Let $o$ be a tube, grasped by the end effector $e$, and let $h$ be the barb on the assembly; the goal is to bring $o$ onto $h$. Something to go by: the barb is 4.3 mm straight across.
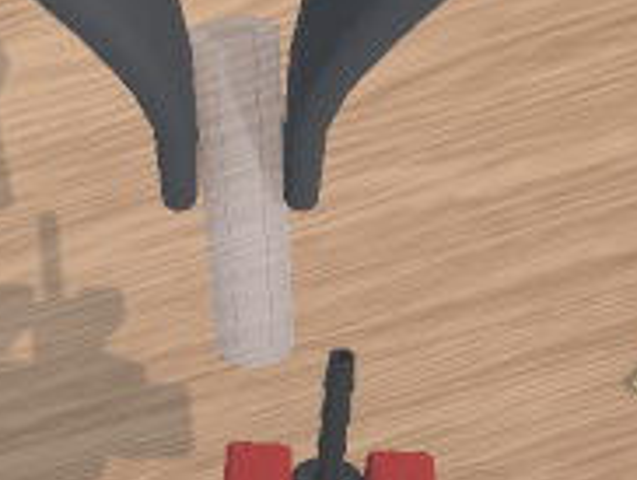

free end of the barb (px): [342, 355]
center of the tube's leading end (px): [255, 347]
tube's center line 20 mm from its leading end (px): [245, 210]
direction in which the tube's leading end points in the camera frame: [0.08, 0.81, 0.58]
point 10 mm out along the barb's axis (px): [349, 292]
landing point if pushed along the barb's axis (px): [254, 356]

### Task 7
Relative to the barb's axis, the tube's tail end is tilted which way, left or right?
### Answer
left

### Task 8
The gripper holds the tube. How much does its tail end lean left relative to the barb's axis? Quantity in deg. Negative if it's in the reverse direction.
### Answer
6

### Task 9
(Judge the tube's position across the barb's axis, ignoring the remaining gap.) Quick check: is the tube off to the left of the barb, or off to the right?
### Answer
It's off to the left.

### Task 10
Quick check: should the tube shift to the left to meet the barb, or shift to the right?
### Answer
It should shift to the right.

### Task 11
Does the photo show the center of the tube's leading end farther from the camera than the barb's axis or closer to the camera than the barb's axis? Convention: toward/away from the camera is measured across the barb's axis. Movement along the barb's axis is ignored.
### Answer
closer

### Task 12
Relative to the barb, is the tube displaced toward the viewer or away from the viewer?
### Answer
Toward the viewer
